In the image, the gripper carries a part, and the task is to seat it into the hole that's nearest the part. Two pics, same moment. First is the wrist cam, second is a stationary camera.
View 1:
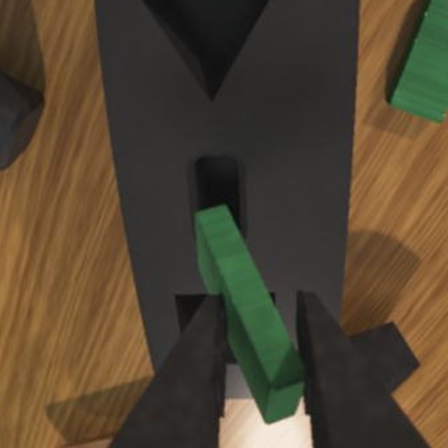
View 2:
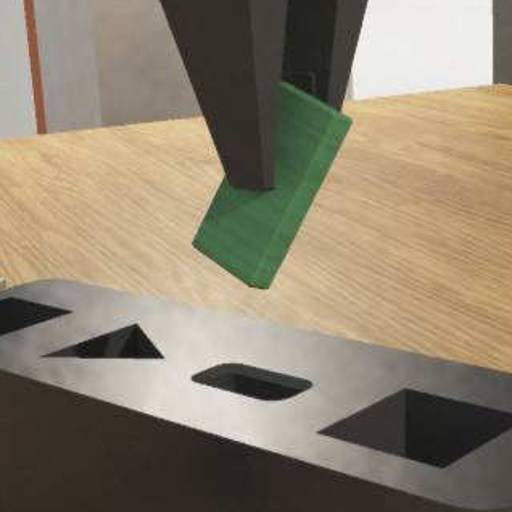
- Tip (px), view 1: [210, 236]
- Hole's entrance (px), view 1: [217, 201]
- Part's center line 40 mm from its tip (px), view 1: [278, 387]
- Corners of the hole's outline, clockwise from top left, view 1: [192, 159], [237, 158], [241, 240], [199, 241]
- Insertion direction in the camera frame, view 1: [-0.04, -0.50, 0.86]
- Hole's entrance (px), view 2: [251, 381]
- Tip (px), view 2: [228, 268]
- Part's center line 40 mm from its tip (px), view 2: [304, 114]
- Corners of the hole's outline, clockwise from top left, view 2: [193, 378], [228, 363], [310, 384], [275, 400]
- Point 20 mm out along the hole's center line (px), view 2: [245, 300]
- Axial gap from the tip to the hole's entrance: 27.0 mm
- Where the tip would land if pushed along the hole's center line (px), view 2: [235, 376]
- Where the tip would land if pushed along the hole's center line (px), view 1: [217, 185]
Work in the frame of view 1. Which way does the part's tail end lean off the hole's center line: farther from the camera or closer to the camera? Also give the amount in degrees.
Farther, 17°
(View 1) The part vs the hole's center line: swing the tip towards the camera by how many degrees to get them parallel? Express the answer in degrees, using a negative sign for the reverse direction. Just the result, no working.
-17
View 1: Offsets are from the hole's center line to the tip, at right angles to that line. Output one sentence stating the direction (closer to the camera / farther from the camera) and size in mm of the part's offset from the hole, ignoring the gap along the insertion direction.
The part is 5.1 mm closer to the camera.
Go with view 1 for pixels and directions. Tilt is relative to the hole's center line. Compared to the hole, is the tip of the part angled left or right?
Left.
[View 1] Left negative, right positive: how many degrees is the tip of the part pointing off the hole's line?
-24°
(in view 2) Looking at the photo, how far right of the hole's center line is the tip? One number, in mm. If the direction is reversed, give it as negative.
-3.5
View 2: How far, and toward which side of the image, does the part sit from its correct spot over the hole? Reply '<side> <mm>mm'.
left 3.5mm
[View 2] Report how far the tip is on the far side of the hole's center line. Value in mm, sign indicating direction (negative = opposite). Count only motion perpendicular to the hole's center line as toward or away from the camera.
3.7
